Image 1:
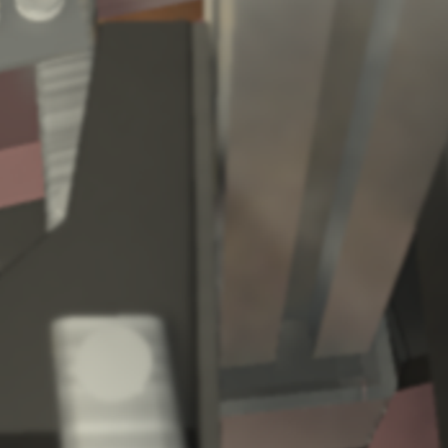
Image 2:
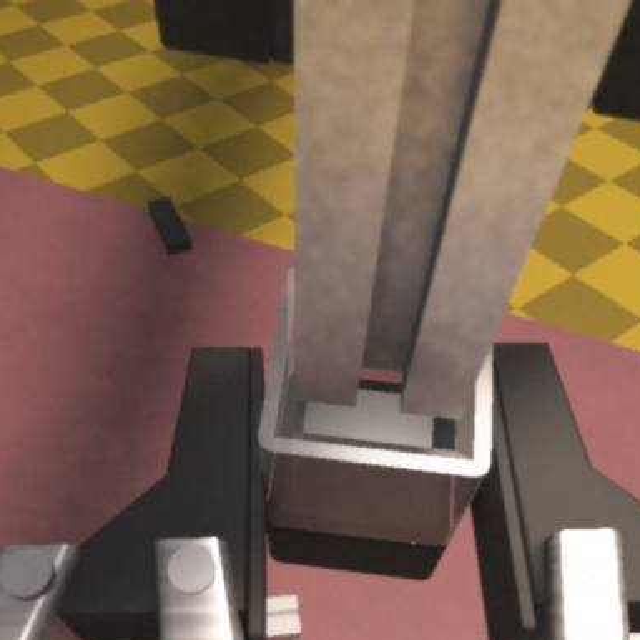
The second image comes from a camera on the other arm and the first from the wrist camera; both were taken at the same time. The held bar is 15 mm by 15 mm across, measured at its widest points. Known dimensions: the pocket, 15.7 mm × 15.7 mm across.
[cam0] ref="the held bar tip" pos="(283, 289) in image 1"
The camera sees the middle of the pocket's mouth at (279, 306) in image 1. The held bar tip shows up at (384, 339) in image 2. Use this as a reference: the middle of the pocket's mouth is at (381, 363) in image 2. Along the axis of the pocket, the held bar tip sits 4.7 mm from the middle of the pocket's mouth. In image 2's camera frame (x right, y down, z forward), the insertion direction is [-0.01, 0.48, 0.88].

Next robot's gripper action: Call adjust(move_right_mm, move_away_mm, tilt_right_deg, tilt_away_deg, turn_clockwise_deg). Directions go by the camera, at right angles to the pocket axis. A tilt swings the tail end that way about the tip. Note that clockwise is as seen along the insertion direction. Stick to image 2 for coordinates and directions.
adjust(0.2, 0.2, 0, 0, 0)
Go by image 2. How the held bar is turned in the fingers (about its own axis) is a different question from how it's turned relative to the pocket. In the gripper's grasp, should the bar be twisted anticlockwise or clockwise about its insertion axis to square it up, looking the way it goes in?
Clockwise
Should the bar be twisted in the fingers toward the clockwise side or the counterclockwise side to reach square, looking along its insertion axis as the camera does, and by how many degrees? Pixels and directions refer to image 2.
the clockwise side, 4.6 degrees
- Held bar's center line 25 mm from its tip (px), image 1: (300, 187)
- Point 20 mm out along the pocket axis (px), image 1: (291, 233)
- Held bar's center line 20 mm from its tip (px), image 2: (410, 192)
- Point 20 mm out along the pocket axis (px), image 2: (405, 232)
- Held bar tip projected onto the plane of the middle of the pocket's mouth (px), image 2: (379, 364)
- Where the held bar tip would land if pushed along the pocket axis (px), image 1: (281, 304)
